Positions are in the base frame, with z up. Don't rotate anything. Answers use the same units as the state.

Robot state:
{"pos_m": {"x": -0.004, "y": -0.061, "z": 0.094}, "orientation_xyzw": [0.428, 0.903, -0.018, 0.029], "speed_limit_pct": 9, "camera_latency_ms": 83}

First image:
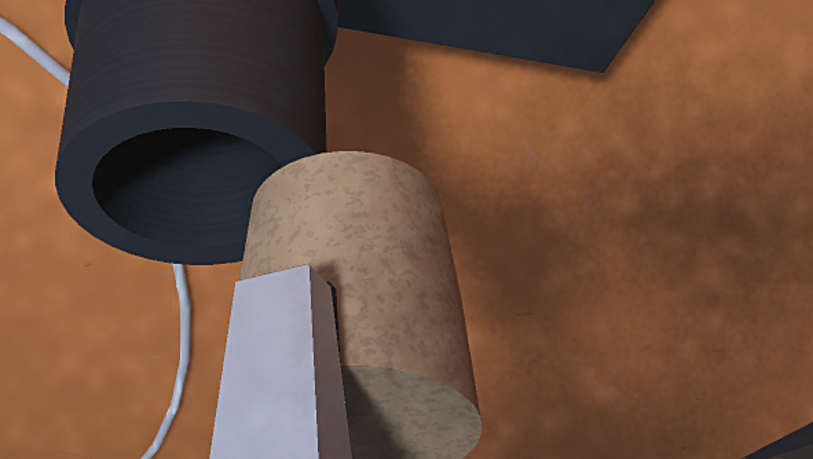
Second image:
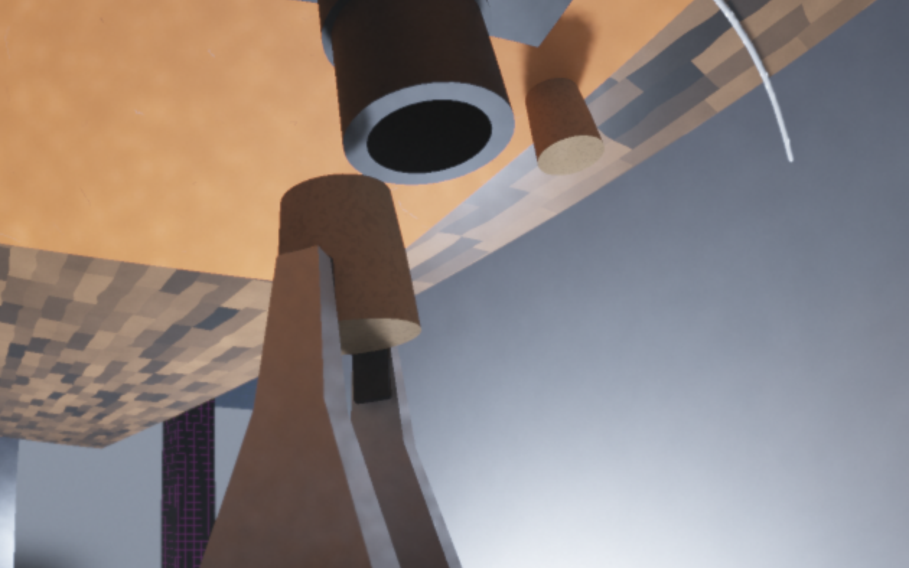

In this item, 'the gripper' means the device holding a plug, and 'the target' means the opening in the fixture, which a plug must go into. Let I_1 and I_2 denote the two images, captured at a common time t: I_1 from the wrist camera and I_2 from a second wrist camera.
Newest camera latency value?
83 ms

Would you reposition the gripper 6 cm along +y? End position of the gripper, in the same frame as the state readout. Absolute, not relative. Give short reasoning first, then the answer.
Now at {"x": -0.004, "y": -0.061, "z": 0.094}
Move by {"x": 0.000, "y": 0.060, "z": 0.000}
x: -0.004 + 0.000 = -0.004
y: -0.061 + 0.060 = -0.001
z: 0.094 + 0.000 = 0.094
Answer: {"x": -0.004, "y": -0.001, "z": 0.094}

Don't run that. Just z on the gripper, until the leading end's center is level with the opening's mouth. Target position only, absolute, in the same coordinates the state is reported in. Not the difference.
{"x": -0.004, "y": -0.061, "z": 0.086}
